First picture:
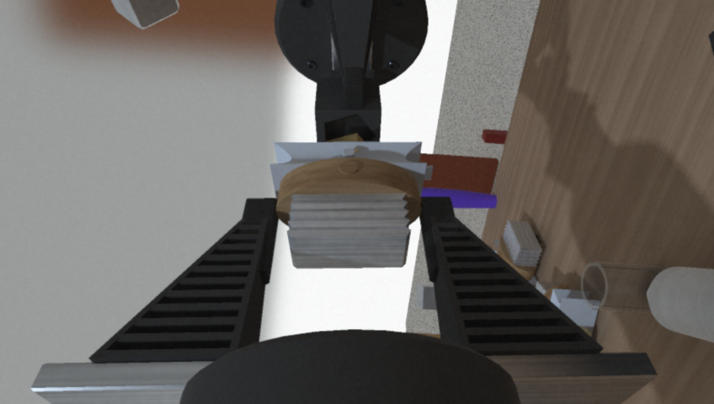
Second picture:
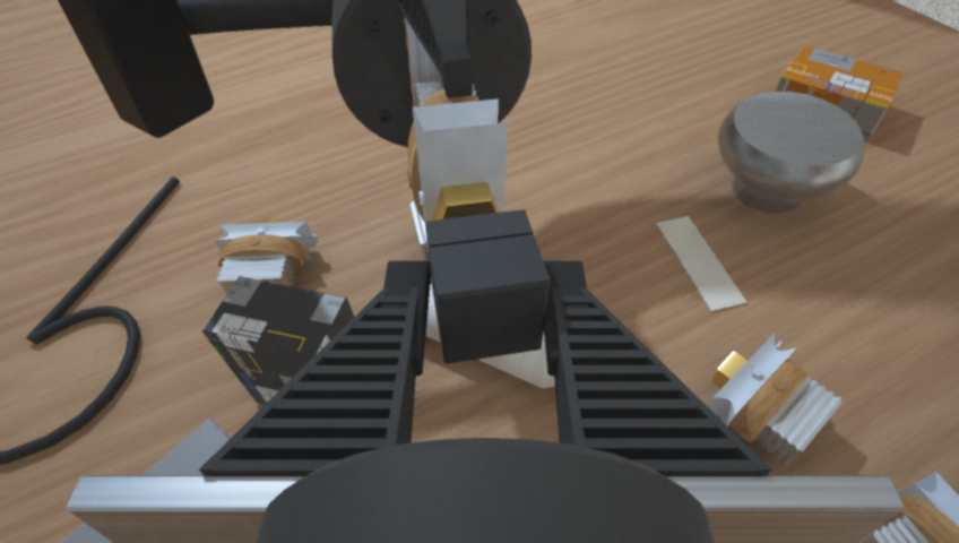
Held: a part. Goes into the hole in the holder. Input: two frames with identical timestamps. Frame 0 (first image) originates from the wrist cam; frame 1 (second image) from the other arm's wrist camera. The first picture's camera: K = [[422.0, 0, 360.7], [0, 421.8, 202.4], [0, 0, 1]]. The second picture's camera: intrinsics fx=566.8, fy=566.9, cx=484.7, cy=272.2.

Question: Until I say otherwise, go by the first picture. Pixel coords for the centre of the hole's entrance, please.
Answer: (348, 136)
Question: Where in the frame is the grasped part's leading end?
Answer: (348, 152)
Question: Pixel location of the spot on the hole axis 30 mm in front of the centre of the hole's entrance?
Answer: (348, 191)
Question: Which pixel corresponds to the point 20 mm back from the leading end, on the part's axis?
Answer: (348, 191)
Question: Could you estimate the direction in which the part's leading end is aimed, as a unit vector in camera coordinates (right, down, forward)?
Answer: [-0.03, -0.72, 0.69]
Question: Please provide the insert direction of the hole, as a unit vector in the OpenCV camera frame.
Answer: [-0.03, -0.72, 0.69]
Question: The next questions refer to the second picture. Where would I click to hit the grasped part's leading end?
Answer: (469, 226)
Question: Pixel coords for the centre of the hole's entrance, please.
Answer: (476, 251)
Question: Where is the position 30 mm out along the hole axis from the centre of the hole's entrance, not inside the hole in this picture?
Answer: (458, 179)
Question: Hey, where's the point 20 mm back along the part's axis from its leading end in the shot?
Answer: (458, 179)
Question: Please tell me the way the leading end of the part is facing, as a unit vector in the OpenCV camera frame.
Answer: [0.18, 0.72, -0.67]
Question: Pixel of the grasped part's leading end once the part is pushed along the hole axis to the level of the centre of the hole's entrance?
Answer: (476, 251)
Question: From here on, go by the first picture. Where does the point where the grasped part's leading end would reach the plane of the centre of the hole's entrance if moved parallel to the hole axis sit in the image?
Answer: (348, 136)
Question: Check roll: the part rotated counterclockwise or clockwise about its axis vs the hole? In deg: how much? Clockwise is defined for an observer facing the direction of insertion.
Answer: 0°
